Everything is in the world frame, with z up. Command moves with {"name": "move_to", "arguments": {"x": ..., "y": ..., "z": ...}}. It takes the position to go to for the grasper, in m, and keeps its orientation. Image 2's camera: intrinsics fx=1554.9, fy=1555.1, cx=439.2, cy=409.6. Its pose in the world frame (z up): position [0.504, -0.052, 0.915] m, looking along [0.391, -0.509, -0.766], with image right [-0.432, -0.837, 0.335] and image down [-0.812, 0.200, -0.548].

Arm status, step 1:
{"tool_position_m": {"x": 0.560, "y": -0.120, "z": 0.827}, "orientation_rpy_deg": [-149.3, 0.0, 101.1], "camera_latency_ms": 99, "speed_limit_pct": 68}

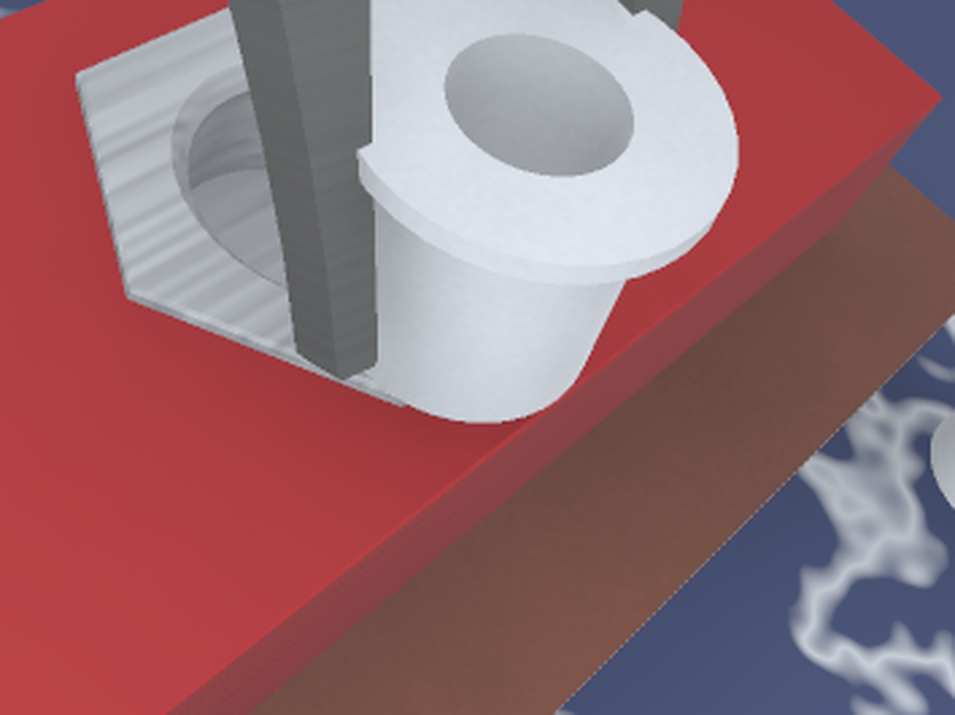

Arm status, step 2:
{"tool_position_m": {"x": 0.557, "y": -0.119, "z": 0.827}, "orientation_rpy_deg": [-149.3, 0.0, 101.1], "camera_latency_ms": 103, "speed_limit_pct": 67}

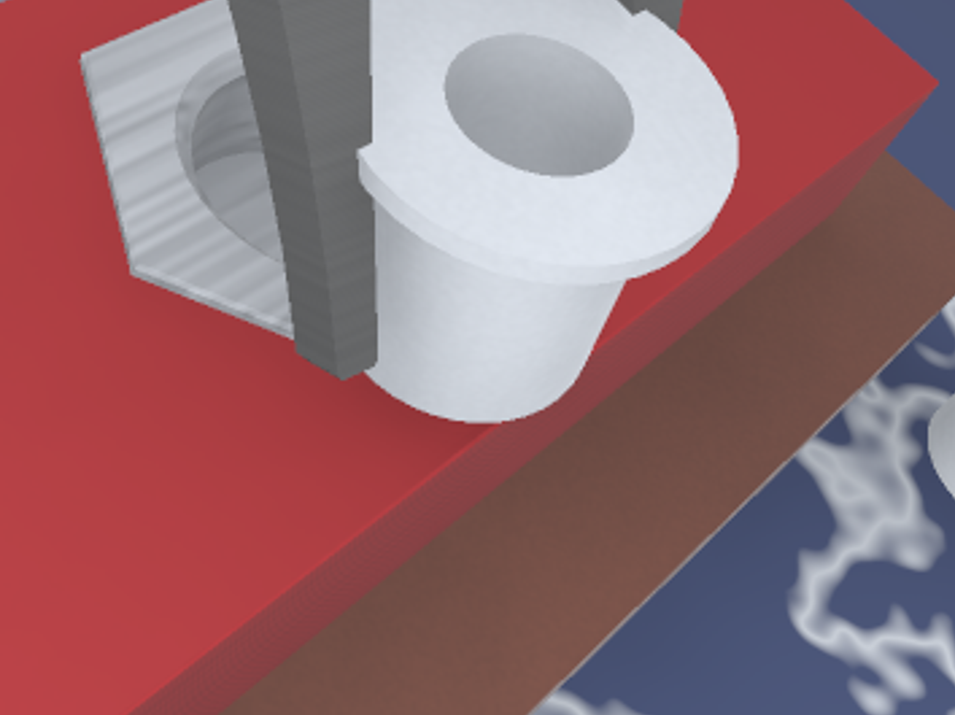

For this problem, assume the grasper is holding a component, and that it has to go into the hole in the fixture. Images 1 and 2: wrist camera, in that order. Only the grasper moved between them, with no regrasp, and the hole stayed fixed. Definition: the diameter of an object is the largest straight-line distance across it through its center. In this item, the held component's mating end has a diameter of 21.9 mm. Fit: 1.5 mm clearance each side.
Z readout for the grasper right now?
0.827

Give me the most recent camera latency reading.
103 ms
